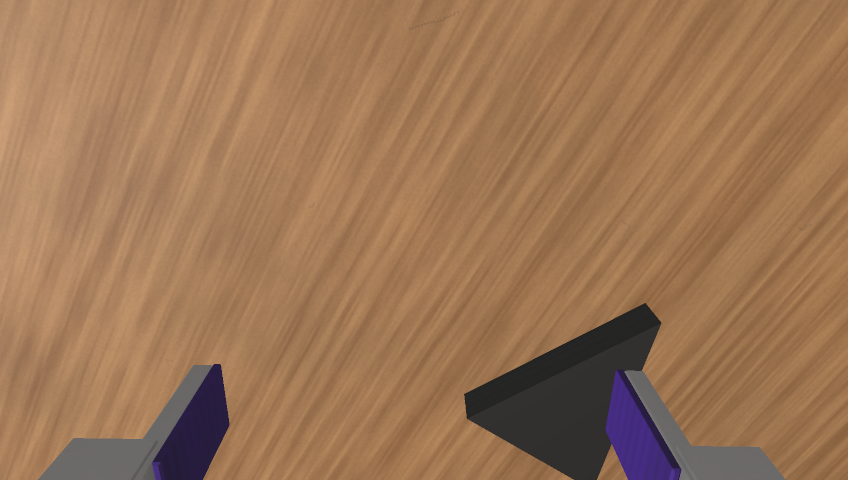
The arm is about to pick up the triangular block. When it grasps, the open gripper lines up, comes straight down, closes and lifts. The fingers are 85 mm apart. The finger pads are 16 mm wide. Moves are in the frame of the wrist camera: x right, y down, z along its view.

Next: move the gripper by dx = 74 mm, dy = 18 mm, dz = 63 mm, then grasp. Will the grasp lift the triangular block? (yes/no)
no

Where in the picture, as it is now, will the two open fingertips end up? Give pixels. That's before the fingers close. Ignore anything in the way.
[513, 394] and [763, 397]

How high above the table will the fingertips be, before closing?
2 mm
